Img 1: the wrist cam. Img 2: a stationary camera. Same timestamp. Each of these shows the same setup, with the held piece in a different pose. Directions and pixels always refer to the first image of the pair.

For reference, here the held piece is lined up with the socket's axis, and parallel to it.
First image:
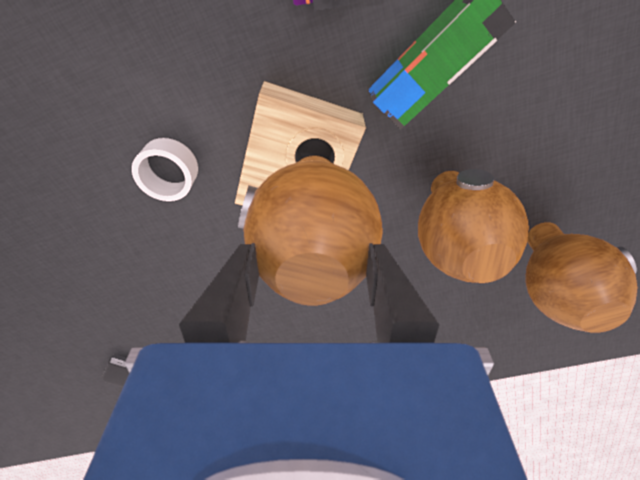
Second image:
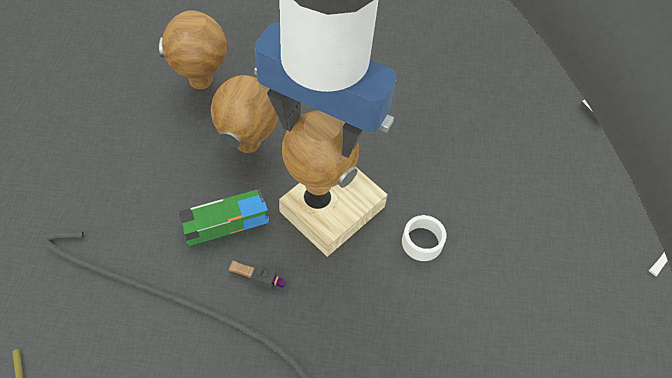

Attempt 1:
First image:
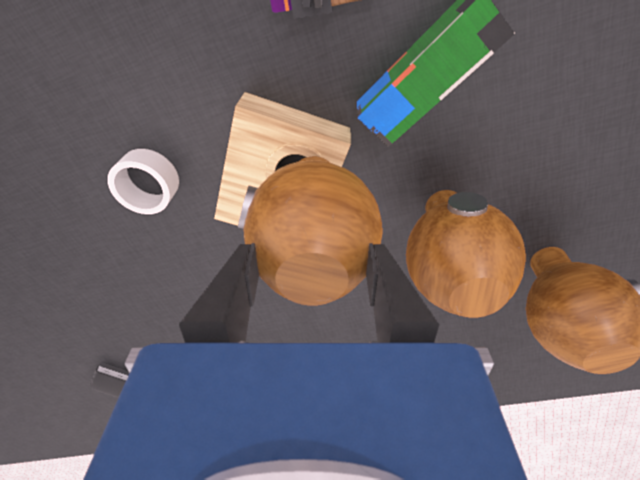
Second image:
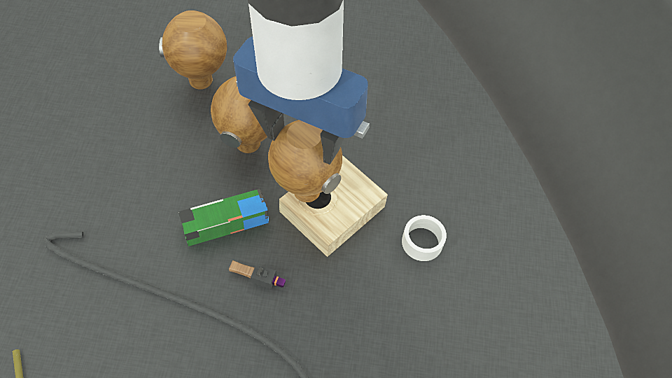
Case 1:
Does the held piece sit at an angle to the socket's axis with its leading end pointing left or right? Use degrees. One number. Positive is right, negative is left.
-3

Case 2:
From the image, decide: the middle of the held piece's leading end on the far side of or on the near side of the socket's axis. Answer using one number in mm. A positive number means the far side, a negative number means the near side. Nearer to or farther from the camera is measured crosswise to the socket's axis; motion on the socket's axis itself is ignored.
-2.4
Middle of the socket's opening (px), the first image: [296, 174]
